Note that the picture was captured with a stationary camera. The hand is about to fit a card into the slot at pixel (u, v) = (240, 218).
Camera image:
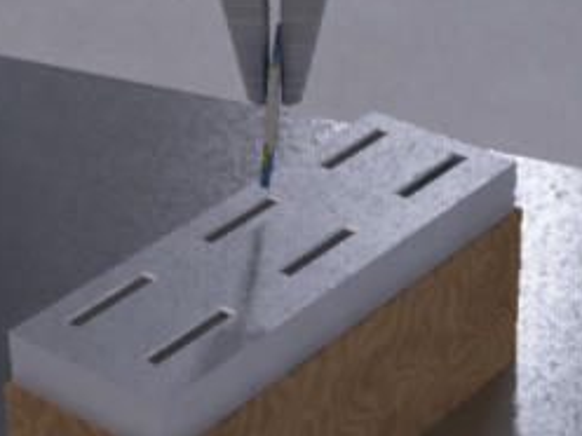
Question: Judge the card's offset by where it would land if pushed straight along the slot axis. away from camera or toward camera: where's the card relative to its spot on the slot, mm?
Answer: away from camera, 8 mm

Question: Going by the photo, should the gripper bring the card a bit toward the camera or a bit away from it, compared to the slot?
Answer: A bit toward the camera, 8 mm.

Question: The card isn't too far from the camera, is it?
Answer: Yes, it is.

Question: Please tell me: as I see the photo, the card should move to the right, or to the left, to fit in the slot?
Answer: To the left

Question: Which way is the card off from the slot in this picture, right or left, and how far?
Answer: Right, 7 mm

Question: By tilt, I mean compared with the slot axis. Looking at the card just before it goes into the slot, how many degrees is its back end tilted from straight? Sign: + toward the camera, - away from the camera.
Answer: +3.5°

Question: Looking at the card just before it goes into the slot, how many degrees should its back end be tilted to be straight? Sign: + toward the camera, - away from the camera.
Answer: -3.5°

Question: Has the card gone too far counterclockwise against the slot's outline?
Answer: Yes

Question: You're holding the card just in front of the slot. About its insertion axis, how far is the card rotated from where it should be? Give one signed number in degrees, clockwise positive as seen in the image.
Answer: -34.6°

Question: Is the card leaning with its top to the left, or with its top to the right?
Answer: Top to the right
